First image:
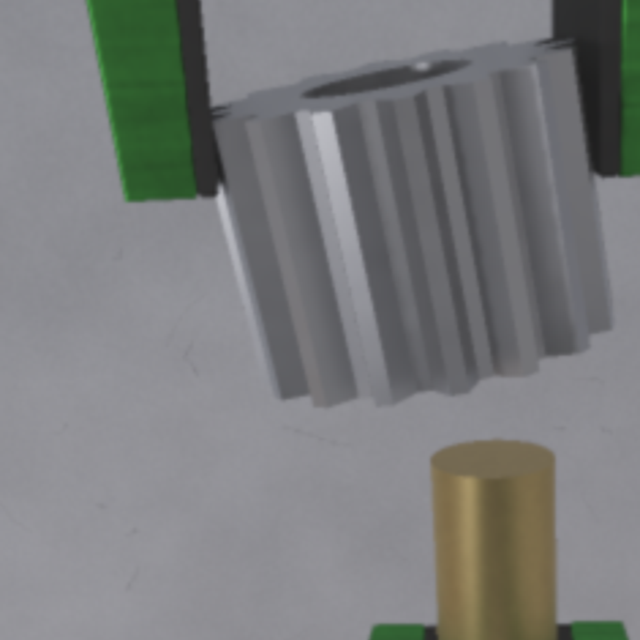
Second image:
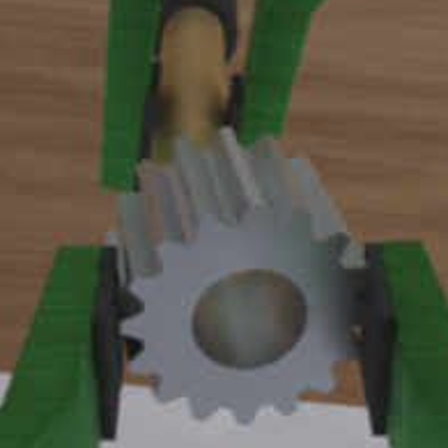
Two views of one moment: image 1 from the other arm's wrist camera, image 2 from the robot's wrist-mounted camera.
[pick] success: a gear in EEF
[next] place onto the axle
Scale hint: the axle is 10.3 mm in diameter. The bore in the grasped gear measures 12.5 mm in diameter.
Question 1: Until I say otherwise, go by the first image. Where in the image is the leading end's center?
[439, 345]
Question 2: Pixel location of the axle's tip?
[492, 458]
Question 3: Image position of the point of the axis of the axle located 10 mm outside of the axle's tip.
[489, 335]
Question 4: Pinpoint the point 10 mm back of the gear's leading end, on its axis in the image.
[413, 213]
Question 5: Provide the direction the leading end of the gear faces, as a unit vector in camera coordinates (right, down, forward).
[0.17, 0.87, 0.46]
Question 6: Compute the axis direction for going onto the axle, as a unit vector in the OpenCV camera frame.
[0.02, 0.90, 0.44]
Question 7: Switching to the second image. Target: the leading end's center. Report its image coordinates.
[221, 234]
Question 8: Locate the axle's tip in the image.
[186, 213]
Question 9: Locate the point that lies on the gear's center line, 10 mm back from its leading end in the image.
[235, 276]
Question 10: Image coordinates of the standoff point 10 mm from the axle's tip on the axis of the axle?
[184, 251]
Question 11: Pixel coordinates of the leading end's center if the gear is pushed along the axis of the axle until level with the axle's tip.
[220, 195]
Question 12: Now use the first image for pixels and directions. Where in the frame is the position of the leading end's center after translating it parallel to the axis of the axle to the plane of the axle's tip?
[444, 471]
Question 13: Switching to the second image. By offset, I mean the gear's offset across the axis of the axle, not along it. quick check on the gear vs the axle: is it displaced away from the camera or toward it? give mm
toward the camera, 2.5 mm
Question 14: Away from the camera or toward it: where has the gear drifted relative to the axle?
Toward it
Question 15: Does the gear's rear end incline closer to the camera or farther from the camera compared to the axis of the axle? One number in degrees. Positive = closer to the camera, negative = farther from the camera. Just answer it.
+1
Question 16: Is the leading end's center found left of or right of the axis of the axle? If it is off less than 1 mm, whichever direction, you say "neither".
right
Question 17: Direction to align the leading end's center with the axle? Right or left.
left
